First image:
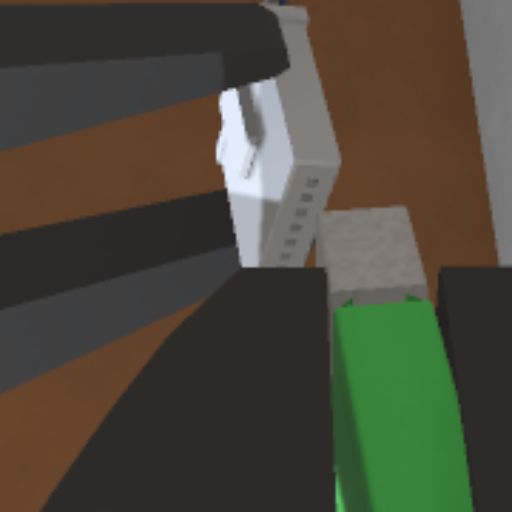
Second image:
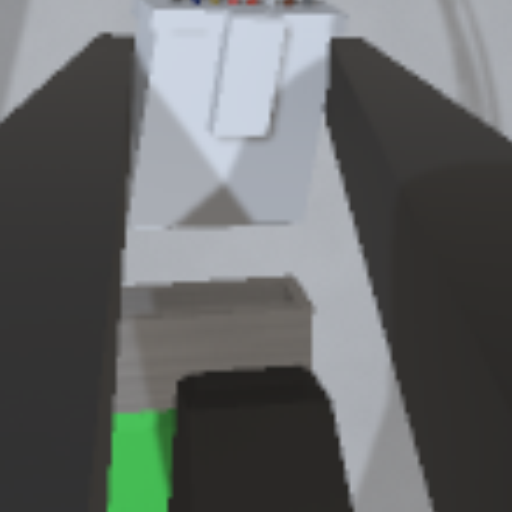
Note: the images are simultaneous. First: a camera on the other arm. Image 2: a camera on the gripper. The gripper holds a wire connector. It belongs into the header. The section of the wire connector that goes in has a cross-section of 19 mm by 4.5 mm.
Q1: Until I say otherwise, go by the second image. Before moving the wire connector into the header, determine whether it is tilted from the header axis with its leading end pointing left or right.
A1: left
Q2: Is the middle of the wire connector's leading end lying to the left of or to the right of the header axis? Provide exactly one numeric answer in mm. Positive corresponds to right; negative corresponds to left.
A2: 0.7
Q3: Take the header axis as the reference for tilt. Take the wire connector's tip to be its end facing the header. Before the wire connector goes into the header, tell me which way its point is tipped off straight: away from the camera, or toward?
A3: Away
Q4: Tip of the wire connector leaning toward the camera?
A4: No
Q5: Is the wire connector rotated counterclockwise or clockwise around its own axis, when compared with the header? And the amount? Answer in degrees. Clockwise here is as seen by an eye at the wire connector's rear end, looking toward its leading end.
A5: counterclockwise, 13 degrees
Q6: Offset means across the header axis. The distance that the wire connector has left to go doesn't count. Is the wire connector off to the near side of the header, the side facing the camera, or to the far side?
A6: near
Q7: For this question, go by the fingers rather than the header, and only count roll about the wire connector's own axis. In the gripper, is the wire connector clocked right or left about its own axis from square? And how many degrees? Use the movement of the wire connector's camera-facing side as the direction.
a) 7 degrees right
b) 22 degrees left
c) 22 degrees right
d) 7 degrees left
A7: c
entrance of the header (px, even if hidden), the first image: [358, 306]
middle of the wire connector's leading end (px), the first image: [293, 235]
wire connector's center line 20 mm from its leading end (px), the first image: [261, 93]
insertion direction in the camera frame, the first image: [0.10, 0.61, -0.78]
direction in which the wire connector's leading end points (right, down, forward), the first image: [0.16, 0.71, -0.69]
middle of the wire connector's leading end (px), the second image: [207, 218]
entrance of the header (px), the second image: [199, 298]
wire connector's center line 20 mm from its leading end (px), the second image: [240, 21]
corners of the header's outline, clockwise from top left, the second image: [103, 293], [284, 282], [296, 302], [108, 314]
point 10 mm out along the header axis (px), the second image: [200, 204]
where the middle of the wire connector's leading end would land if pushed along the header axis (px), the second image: [206, 319]
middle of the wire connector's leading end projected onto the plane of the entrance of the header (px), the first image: [305, 311]
